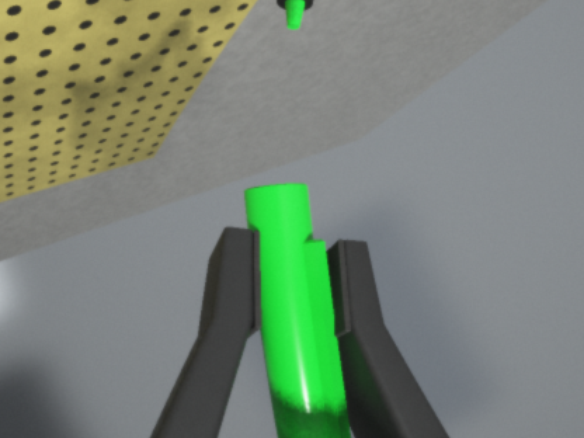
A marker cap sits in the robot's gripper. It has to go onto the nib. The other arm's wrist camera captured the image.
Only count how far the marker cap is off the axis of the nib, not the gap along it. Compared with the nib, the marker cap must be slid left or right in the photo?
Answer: Right
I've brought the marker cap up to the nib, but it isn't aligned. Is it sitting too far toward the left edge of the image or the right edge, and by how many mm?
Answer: The left edge, 2.1 mm
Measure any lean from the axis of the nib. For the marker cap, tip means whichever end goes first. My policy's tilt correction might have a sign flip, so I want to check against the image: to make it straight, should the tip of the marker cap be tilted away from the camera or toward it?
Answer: The tip should be tilted away from the camera.
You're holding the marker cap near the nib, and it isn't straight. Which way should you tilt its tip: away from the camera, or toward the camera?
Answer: away
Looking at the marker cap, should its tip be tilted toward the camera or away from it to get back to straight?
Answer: away
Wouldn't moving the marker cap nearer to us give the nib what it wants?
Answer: Yes
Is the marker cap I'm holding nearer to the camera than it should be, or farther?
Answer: It's farther than it should be.
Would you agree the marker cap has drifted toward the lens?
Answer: No
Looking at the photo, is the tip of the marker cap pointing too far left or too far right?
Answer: It's pointing too far left.
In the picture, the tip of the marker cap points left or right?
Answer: left
